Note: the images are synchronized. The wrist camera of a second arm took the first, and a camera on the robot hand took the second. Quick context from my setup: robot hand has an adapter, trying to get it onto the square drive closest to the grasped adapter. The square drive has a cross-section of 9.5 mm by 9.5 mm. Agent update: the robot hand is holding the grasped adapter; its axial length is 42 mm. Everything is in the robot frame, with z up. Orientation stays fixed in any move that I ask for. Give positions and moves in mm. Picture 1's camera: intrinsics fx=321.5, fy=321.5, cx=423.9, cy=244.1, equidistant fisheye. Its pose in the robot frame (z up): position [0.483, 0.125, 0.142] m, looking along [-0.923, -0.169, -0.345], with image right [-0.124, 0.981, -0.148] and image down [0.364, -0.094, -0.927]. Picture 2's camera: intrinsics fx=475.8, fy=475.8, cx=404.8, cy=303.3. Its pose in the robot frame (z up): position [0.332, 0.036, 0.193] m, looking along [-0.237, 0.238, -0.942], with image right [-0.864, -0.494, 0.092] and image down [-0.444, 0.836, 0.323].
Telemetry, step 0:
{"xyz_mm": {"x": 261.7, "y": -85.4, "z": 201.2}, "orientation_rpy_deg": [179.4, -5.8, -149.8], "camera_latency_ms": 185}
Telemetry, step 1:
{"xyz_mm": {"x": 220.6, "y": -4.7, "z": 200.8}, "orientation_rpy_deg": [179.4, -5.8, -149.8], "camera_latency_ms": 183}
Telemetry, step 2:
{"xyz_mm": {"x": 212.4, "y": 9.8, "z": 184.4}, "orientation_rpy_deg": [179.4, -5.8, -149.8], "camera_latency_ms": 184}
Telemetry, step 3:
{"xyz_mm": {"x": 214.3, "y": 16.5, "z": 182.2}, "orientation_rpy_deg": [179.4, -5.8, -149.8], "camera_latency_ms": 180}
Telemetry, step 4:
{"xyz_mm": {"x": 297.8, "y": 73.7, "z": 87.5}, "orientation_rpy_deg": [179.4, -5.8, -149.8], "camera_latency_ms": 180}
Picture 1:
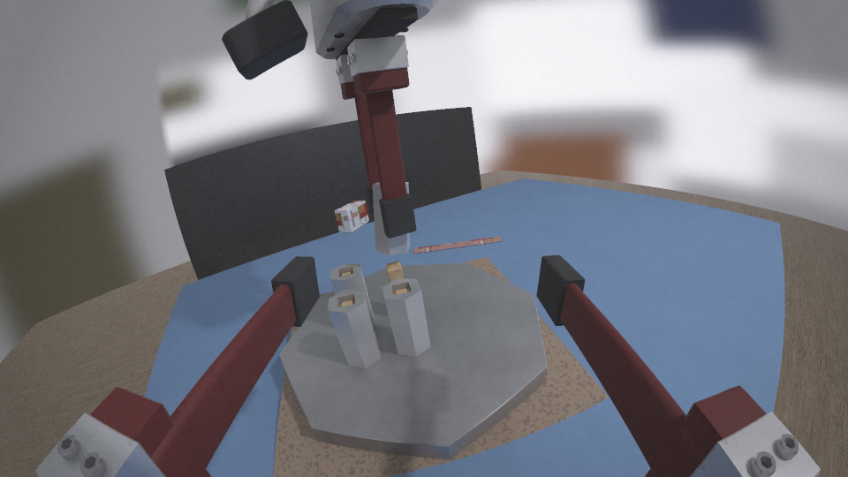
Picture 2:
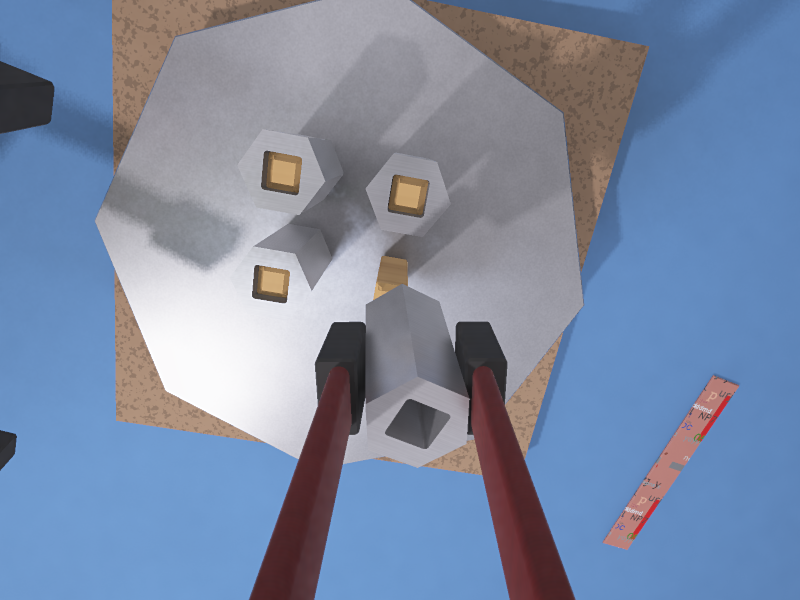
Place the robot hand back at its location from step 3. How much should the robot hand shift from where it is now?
{"x": -83.5, "y": -57.2, "z": 94.7}

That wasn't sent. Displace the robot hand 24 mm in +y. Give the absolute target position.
{"x": 297.8, "y": 97.7, "z": 87.5}
